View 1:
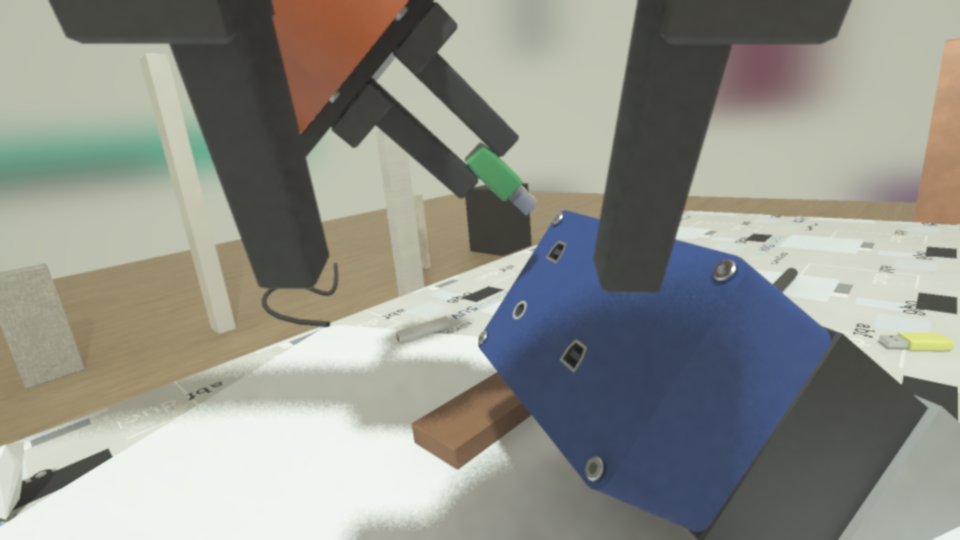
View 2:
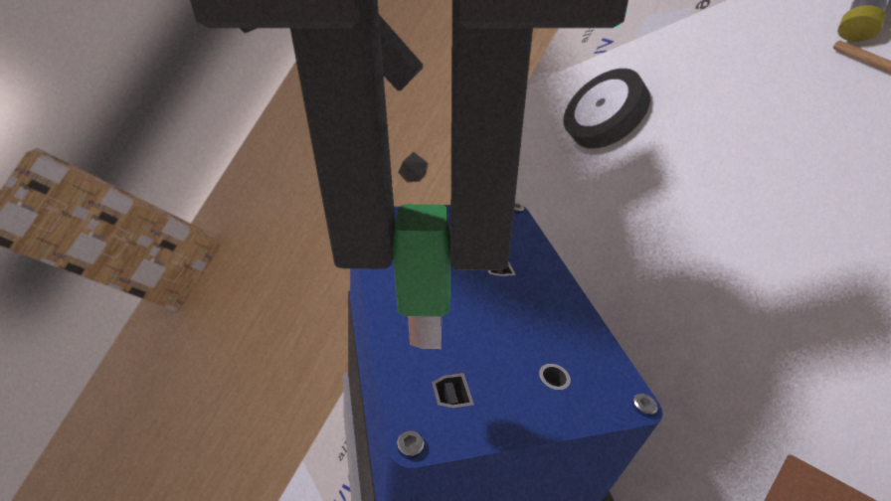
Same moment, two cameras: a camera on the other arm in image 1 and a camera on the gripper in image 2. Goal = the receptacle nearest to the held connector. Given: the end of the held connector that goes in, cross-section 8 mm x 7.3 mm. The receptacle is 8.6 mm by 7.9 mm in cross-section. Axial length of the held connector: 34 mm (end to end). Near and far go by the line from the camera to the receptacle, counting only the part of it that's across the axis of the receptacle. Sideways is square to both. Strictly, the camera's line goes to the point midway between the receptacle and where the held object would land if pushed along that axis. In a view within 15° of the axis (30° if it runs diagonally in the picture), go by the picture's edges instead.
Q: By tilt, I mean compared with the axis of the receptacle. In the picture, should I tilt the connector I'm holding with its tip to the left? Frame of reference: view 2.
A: Yes
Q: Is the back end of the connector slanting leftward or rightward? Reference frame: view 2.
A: It slants leftward.
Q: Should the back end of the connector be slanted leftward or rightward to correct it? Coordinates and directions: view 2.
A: It should be slanted rightward.
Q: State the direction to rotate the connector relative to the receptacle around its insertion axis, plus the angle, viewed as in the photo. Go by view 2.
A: counterclockwise, 15°
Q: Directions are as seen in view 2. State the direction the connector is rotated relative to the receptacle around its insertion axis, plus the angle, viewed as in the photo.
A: clockwise, 15°
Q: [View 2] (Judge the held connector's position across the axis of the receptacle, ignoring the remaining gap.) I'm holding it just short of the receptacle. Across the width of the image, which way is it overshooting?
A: To the left.
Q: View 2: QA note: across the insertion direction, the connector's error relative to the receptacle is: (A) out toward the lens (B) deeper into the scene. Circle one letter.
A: A
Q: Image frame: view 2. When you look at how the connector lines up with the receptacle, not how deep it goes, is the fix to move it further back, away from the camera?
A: Yes
